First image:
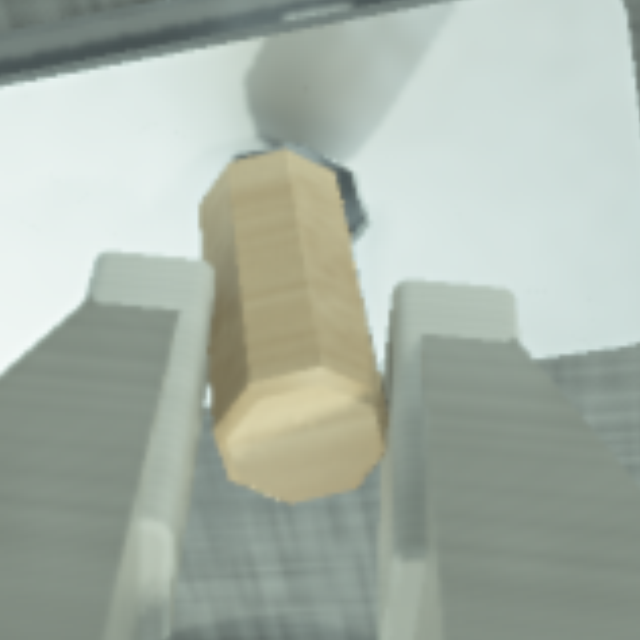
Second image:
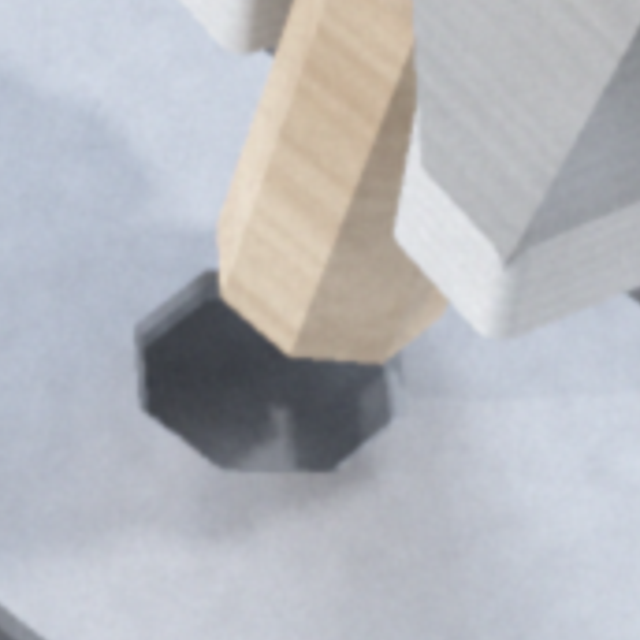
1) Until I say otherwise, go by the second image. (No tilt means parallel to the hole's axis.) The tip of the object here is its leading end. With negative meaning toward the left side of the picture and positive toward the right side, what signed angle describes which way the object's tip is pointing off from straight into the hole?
-6°
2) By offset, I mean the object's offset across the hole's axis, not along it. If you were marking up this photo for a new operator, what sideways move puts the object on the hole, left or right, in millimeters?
Left, 2.2 mm
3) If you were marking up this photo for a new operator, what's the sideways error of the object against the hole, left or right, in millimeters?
Right, 2.2 mm
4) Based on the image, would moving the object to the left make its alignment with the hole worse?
No
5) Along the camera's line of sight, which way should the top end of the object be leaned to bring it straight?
Away from the camera
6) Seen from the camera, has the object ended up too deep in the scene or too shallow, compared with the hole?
Too deep
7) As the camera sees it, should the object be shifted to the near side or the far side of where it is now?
the near side
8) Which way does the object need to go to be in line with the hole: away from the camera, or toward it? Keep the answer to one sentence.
It needs to go toward the camera.
